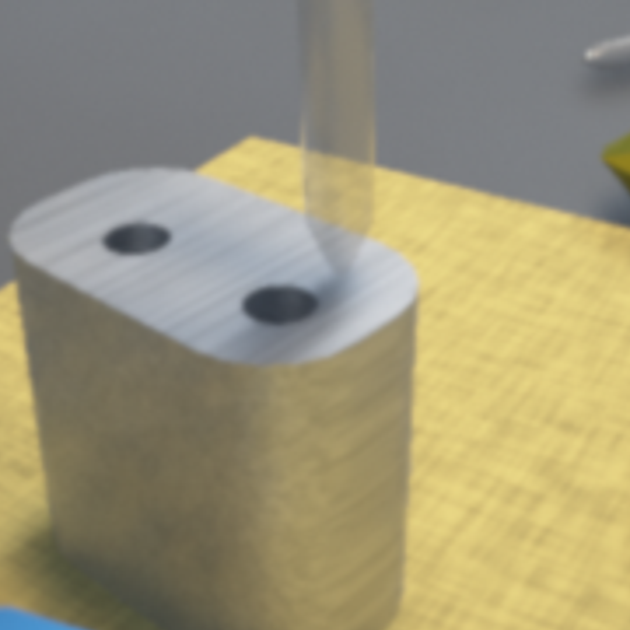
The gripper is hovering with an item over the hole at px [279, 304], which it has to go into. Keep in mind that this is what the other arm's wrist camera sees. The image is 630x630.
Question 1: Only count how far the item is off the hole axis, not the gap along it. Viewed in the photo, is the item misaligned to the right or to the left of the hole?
Right
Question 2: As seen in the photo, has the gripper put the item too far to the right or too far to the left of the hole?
It has put it too far to the right.
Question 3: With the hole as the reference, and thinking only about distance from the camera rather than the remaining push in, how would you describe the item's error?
Further from the camera than the target
